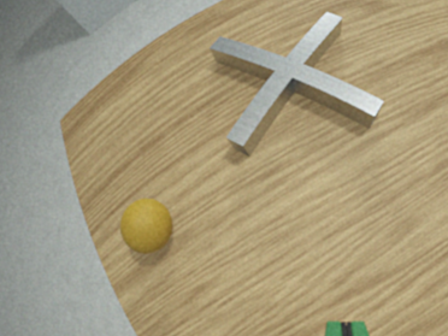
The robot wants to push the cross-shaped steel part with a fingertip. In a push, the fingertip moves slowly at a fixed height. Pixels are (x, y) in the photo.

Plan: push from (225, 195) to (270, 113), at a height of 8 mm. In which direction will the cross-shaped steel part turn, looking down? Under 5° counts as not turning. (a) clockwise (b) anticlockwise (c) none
c
